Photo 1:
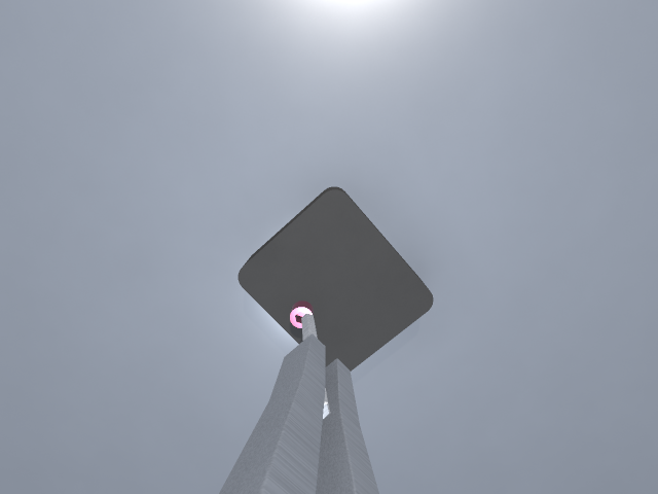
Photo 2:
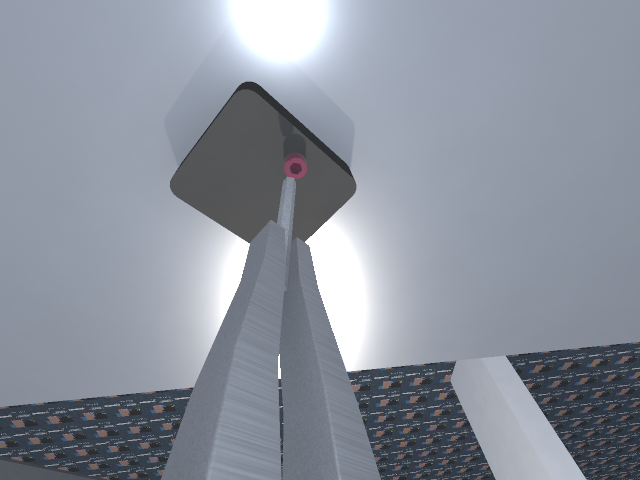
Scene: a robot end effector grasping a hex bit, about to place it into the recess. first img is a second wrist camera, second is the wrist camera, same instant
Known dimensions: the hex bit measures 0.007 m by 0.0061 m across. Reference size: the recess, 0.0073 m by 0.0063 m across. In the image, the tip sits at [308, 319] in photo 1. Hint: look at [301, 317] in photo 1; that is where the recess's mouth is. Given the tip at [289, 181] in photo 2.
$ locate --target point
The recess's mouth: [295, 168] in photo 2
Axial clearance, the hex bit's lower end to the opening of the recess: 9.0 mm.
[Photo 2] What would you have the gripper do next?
Tilt the hex bit's rear end 5° right and 5° to the near side, pivoting on its tip. Move the hex bit 3.8 mm right and 3.5 mm to the near side. Then guide it straight in.
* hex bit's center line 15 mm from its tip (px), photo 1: [309, 330]
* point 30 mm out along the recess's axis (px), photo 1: [296, 346]
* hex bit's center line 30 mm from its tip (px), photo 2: [285, 214]
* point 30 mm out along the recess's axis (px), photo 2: [298, 192]
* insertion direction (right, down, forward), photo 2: [-0.10, -0.55, 0.83]
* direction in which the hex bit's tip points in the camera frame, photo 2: [-0.01, -0.63, 0.77]
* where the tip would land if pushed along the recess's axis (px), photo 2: [289, 175]
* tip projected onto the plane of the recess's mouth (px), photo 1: [308, 312]
